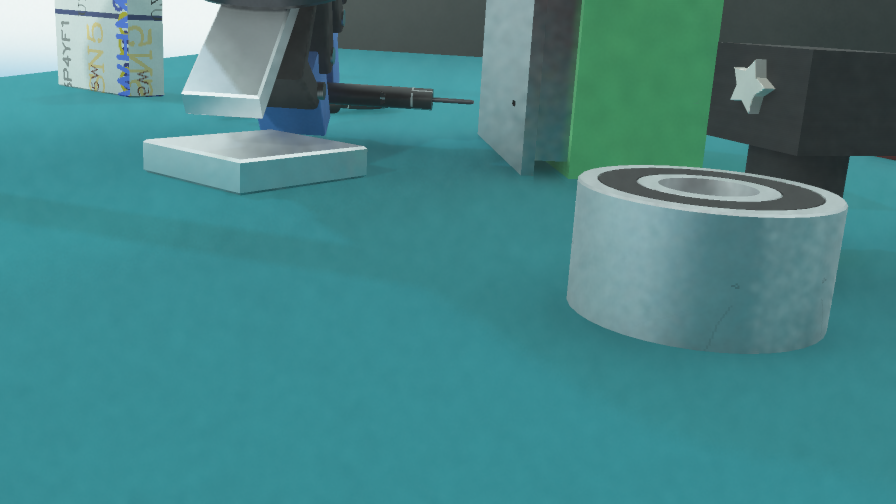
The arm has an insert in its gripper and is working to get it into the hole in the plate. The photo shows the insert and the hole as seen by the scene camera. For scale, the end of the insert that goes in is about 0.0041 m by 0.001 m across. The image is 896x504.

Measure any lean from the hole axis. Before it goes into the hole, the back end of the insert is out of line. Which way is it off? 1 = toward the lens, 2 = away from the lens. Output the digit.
2

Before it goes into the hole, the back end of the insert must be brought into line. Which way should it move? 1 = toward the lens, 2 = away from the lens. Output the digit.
1

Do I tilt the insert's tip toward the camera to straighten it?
No.

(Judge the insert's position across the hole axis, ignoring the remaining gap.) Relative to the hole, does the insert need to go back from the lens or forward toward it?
Forward toward the lens, 25 mm.
